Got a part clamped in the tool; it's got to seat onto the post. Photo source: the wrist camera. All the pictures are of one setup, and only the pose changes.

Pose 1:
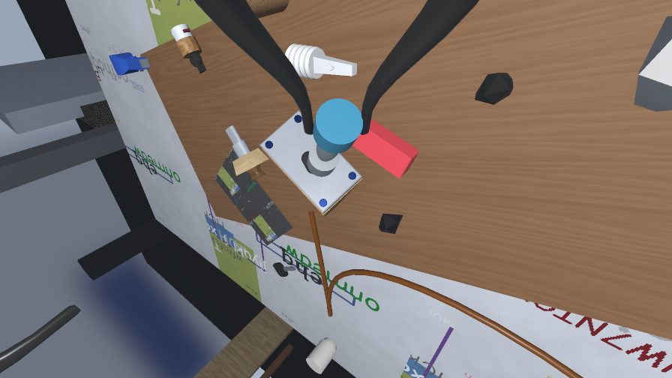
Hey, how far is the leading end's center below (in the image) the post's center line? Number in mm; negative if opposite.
3.5

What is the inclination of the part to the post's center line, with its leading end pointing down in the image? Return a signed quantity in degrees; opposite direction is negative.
2

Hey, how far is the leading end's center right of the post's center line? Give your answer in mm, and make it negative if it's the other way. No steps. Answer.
8.4
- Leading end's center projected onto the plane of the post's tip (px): (321, 163)
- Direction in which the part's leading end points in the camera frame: [-0.16, 0.15, 0.98]

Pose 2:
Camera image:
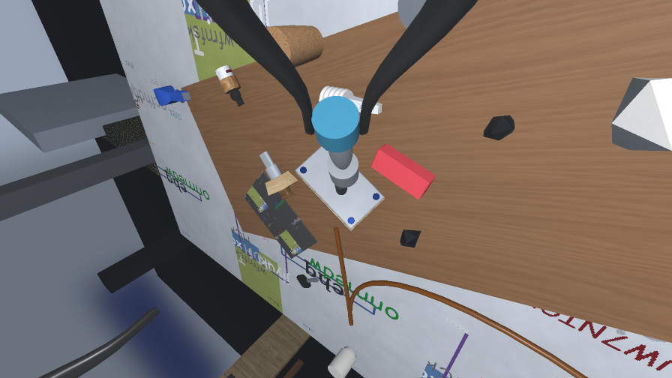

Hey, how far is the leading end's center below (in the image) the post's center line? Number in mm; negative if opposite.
1.3

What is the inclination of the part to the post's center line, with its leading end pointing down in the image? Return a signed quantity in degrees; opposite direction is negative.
7

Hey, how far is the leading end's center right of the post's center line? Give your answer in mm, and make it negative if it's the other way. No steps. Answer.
3.0
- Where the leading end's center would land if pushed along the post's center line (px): (344, 184)
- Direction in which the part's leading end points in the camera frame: [0.07, 0.28, 0.96]

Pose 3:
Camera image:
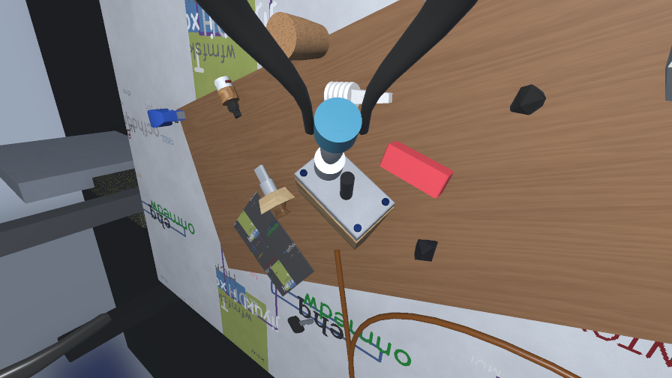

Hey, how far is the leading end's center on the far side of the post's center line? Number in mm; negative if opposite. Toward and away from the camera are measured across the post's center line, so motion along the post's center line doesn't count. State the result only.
3.6

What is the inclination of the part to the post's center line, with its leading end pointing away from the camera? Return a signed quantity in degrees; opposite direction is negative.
10

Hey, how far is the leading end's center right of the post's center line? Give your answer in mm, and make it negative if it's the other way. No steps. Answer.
-13.0
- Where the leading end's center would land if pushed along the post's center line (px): (328, 173)
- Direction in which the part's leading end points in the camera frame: [-0.09, 0.20, 0.98]
